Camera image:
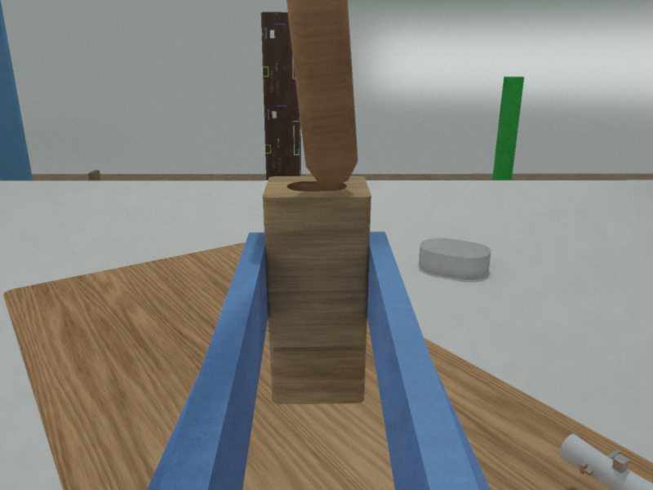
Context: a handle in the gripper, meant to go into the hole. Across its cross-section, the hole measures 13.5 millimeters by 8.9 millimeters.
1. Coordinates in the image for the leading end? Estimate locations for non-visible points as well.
(333, 180)
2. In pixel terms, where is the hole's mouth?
(316, 186)
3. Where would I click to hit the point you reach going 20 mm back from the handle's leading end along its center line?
(324, 86)
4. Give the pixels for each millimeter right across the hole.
4.5
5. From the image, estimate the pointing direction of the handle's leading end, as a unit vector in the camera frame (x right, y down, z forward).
[0.09, 0.88, 0.47]
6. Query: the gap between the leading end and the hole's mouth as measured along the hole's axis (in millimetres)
2
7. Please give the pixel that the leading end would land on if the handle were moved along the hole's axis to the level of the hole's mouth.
(333, 188)
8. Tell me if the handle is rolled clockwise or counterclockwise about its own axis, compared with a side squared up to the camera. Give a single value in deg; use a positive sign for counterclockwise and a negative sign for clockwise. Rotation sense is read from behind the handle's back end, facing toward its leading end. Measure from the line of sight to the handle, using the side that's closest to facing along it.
-1
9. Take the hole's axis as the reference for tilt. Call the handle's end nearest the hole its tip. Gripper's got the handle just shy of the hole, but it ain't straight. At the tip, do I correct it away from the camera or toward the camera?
Toward
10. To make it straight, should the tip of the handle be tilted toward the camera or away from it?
The tip should be tilted 7° toward the camera.
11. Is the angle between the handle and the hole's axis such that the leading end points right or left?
right
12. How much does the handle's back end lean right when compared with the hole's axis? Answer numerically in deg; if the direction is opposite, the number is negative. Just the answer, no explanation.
-5
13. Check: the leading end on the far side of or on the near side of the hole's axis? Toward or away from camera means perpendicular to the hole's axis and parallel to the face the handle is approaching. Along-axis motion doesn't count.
near side
